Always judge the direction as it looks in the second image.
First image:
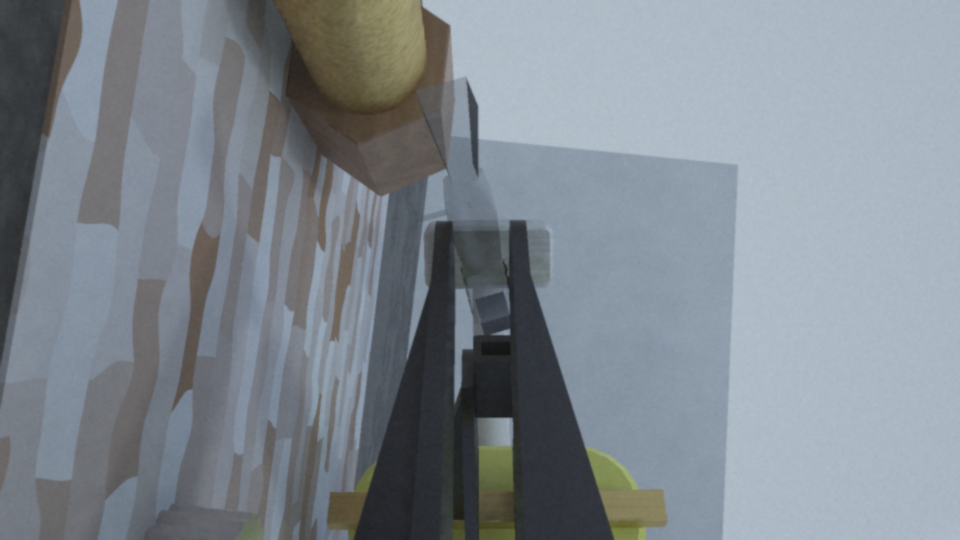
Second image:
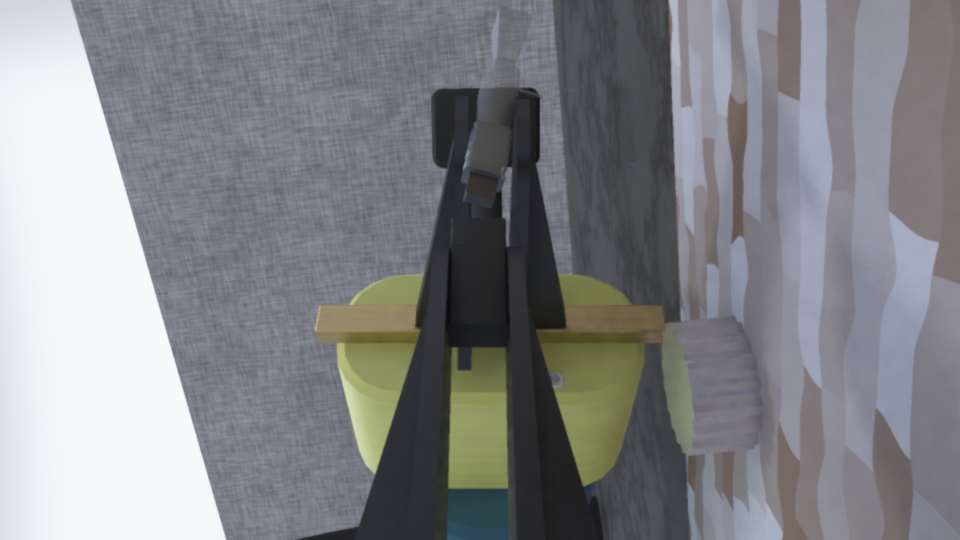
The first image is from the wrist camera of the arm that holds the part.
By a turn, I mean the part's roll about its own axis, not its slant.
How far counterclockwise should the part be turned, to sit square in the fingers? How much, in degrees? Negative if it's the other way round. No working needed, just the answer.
14
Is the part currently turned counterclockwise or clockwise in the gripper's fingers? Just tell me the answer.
clockwise
